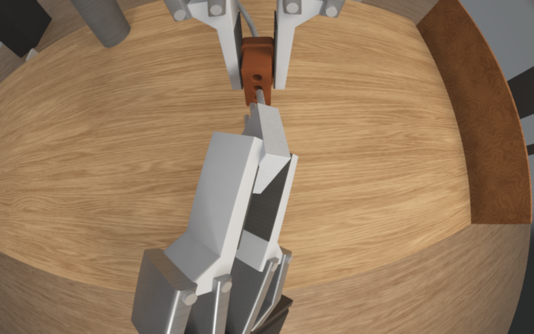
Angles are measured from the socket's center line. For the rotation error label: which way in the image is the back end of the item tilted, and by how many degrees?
Right, 7°

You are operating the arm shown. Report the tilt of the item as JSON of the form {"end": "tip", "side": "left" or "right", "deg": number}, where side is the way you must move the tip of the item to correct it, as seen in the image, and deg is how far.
{"end": "tip", "side": "right", "deg": 7}

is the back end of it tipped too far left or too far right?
right

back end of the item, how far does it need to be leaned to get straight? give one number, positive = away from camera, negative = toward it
+15°

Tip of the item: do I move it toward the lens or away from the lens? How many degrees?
Toward the lens, 15°

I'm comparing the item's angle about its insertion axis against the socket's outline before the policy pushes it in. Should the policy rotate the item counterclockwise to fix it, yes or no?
Yes.

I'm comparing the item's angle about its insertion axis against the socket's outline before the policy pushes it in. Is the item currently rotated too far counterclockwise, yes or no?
No.

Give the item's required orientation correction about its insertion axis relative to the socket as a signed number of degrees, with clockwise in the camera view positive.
-26°

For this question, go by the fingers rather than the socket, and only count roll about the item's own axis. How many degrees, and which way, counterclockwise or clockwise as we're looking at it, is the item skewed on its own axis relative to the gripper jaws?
27 degrees counterclockwise

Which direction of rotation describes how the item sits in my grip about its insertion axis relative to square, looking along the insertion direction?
Counterclockwise

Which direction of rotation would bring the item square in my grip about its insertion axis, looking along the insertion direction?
Clockwise

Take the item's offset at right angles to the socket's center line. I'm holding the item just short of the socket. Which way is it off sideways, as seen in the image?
Left.

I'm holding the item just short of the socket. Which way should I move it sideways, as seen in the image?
Right.

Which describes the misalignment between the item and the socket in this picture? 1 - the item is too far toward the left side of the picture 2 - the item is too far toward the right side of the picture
1
